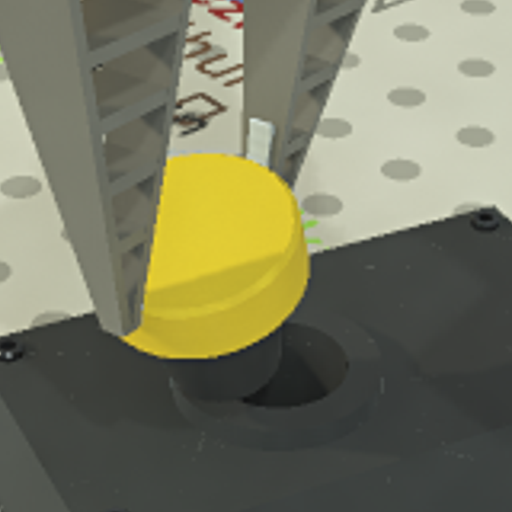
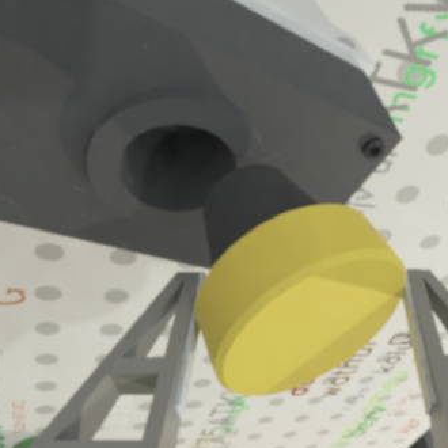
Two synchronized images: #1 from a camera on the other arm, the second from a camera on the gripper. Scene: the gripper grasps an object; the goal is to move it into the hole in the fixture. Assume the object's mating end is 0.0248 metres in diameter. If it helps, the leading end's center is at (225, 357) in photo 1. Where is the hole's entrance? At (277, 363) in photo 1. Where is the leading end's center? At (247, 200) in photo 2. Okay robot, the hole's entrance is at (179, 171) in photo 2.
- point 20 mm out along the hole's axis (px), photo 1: (278, 270)
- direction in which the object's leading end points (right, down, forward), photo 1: [0.11, 0.62, 0.78]
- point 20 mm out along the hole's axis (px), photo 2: (175, 241)
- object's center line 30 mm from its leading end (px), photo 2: (313, 318)
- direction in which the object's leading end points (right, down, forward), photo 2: [-0.45, -0.57, 0.69]
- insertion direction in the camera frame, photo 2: [-0.17, -0.62, 0.77]
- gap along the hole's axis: 0.0097 m
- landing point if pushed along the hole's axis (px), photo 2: (243, 170)
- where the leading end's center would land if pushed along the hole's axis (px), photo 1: (225, 401)
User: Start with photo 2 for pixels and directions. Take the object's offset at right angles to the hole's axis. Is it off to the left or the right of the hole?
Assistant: right
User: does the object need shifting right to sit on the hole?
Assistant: no
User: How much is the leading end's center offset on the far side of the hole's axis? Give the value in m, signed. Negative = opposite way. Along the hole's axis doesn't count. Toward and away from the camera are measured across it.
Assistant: +0.0006
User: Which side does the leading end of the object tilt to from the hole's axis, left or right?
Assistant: left
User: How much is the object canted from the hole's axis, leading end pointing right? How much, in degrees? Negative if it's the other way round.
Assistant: -17
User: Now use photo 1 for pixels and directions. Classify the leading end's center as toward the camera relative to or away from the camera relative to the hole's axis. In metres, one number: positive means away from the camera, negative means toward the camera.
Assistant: -0.0108
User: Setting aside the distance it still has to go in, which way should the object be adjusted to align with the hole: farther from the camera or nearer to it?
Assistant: Farther
